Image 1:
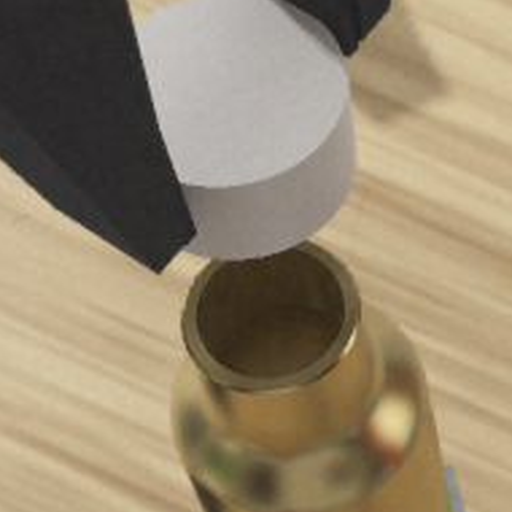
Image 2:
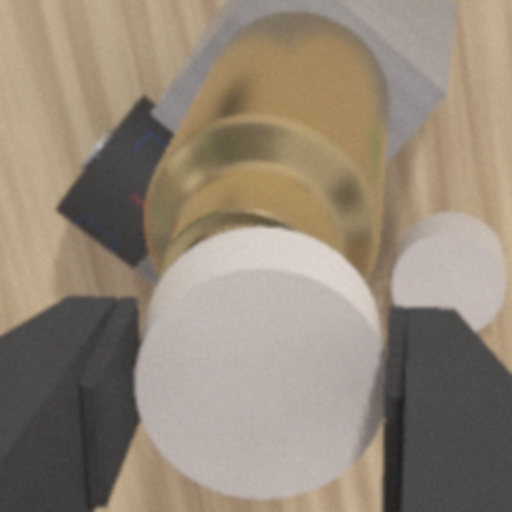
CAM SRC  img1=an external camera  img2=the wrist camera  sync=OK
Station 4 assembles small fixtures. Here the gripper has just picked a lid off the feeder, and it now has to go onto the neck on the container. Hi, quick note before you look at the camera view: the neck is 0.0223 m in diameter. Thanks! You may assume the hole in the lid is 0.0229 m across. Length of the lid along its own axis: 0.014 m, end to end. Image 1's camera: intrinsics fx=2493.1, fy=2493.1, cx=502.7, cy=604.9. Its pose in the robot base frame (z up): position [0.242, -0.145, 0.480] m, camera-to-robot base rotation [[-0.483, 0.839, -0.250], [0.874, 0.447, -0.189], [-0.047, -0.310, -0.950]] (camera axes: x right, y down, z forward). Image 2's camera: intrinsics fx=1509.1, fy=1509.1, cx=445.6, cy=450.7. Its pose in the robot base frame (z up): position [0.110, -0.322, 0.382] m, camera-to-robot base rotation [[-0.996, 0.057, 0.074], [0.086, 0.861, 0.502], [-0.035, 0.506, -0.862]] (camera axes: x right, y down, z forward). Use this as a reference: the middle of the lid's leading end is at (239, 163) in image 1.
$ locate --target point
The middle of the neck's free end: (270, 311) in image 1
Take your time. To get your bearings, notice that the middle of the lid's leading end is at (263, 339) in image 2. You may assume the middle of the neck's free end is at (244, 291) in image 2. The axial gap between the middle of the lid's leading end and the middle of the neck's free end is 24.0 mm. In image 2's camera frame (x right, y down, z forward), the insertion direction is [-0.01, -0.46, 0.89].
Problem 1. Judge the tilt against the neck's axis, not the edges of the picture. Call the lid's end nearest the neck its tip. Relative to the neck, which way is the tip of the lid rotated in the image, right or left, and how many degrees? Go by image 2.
Left, 5 degrees

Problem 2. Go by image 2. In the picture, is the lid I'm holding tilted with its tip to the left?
Yes

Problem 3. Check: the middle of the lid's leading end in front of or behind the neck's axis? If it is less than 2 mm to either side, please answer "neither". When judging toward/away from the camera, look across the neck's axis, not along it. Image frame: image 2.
in front

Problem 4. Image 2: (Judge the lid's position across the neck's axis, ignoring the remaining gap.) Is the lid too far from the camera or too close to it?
Too close to the camera, by 4.7 mm.
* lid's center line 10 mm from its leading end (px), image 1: (229, 108)
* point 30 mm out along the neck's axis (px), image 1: (229, 181)
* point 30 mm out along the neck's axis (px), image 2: (216, 388)
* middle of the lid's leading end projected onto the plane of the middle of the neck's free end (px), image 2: (281, 265)
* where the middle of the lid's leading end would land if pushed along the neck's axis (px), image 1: (271, 268)
